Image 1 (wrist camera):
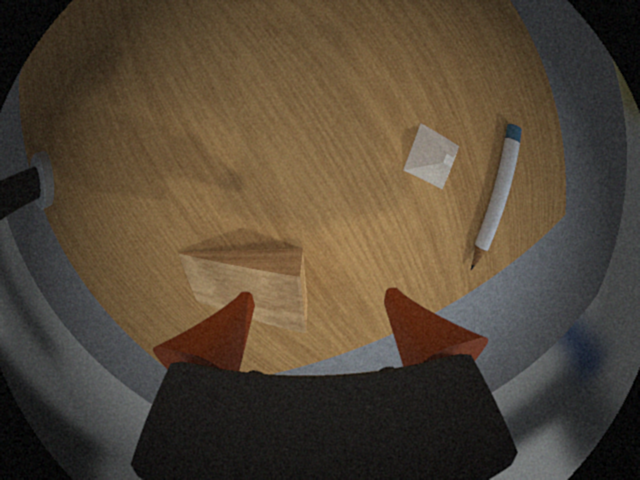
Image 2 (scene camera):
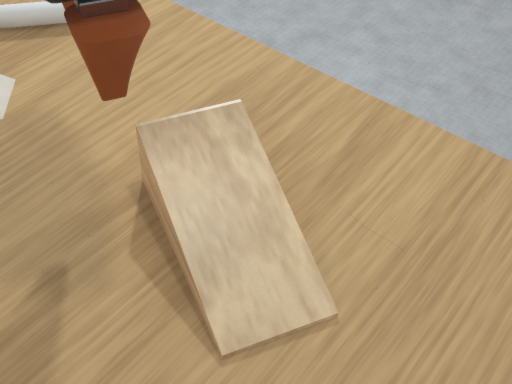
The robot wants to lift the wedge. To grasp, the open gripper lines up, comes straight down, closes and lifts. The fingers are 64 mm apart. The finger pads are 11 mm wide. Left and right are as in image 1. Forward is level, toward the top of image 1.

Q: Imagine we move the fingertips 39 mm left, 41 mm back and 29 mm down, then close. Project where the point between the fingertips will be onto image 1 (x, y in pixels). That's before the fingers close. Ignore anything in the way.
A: (262, 315)

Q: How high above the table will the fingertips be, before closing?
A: 47 mm

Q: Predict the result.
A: The fingers miss it, and close on air.
